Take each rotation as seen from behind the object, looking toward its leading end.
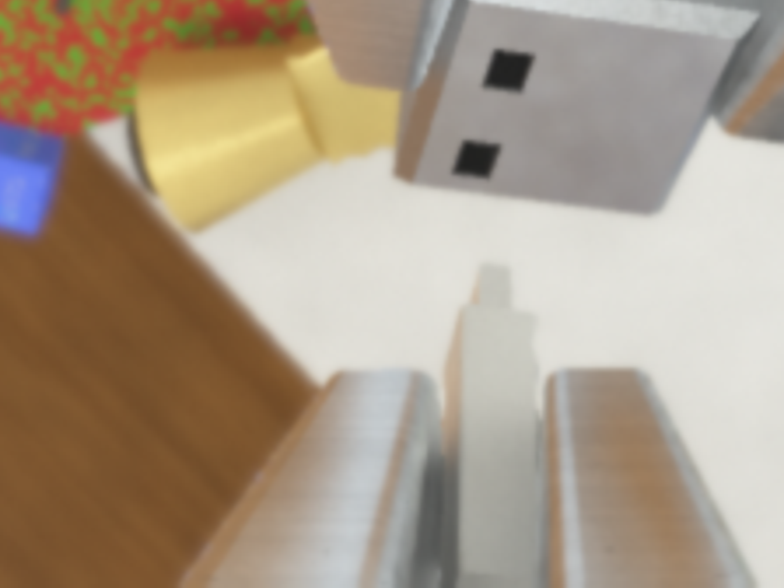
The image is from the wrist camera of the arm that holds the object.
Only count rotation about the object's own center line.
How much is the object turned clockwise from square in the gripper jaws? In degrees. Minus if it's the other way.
14
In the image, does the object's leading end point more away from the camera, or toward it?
Away
